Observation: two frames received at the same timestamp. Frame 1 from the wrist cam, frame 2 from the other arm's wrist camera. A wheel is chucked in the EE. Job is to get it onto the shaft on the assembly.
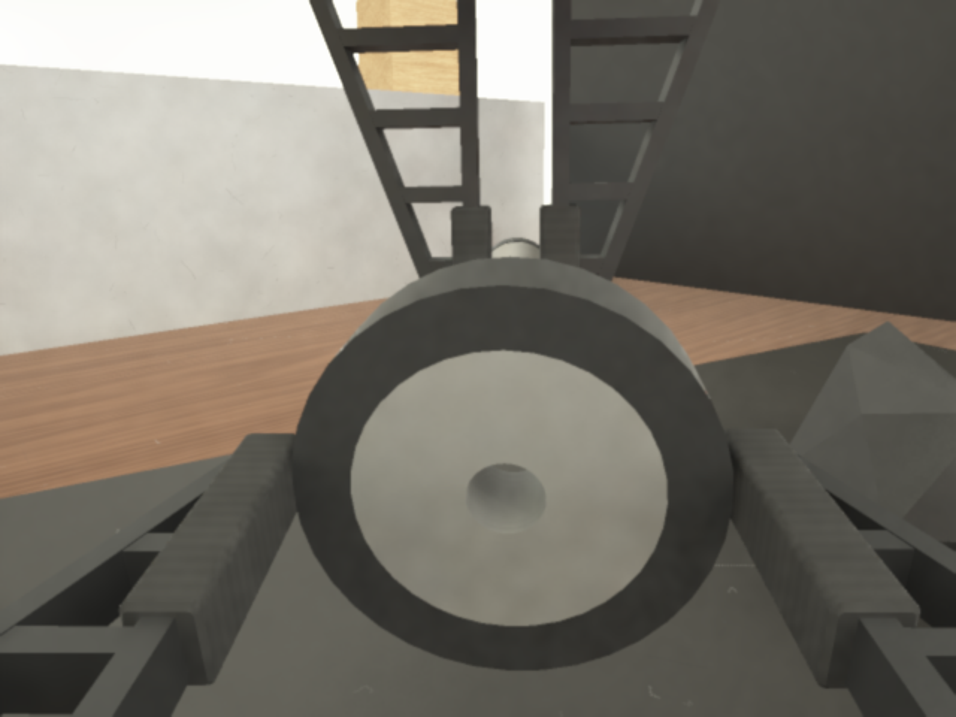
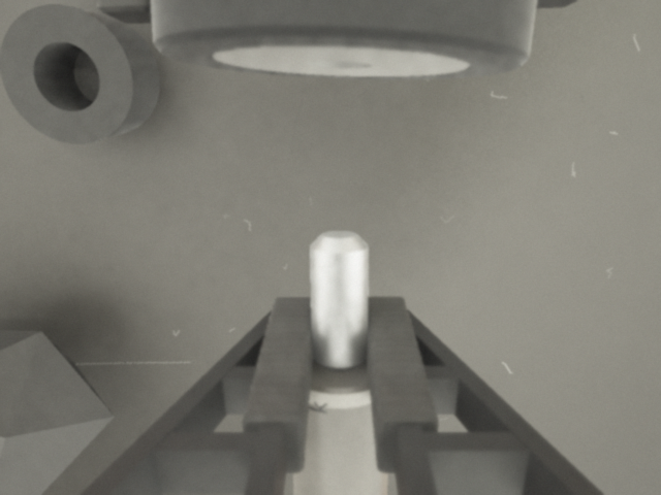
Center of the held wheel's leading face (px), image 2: (340, 65)
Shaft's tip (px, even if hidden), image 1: (515, 359)
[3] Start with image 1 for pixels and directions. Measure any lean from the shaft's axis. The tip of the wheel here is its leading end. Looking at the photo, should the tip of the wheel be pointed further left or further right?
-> It should be pointed further left.
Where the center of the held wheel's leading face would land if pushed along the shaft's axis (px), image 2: (341, 231)
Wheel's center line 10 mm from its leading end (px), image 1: (507, 483)
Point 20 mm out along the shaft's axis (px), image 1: (515, 416)
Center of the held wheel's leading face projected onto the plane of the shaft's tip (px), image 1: (513, 372)
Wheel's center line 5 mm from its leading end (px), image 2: (341, 24)
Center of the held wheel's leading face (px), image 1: (512, 441)
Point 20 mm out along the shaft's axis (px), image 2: (338, 85)
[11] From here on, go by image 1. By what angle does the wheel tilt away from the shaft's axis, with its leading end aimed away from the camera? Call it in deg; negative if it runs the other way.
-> 0
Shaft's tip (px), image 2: (339, 234)
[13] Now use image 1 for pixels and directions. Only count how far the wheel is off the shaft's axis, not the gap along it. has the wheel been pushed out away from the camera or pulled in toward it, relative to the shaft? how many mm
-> pushed out away from the camera, 2.1 mm
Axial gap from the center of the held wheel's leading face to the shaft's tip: 22.8 mm
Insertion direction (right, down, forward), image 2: [0.01, 0.97, 0.25]
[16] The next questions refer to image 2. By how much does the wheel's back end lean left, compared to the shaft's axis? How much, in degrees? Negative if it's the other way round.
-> -3
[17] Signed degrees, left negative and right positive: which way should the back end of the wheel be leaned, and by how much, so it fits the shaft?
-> -3°
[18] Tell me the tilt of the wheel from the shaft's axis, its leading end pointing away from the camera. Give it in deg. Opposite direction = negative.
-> 0
